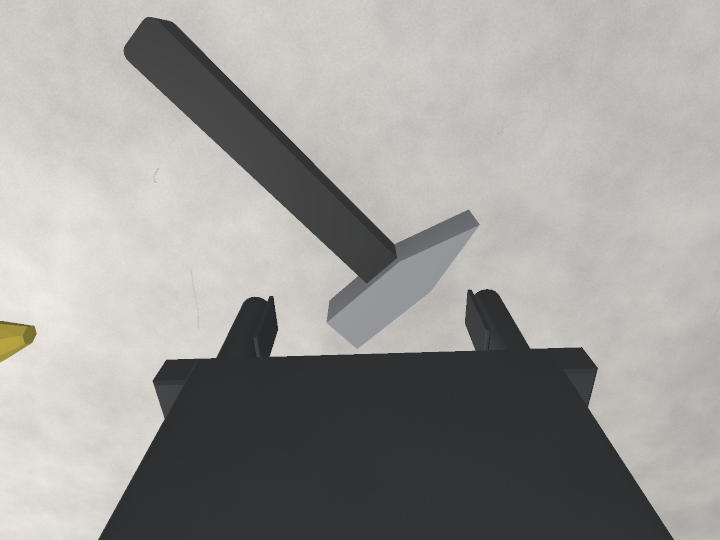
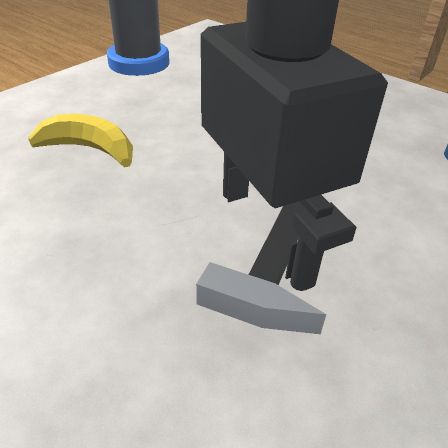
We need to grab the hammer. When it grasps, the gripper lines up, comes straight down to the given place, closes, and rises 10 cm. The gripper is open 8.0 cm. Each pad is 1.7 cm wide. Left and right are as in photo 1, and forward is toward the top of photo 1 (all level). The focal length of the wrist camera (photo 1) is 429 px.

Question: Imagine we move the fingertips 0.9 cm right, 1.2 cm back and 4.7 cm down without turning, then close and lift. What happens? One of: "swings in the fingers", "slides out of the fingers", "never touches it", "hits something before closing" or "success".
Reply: success

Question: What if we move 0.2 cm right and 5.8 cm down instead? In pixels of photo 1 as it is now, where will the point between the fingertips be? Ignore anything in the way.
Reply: [373, 253]

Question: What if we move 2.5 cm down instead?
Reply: [369, 281]

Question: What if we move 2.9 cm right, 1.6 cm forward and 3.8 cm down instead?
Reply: [428, 239]

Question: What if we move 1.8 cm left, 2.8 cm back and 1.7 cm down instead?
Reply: [332, 340]

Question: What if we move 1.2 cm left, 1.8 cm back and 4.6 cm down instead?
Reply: [345, 294]

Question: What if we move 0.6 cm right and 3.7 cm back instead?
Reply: [382, 378]

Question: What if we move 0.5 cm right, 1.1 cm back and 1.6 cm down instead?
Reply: [379, 312]
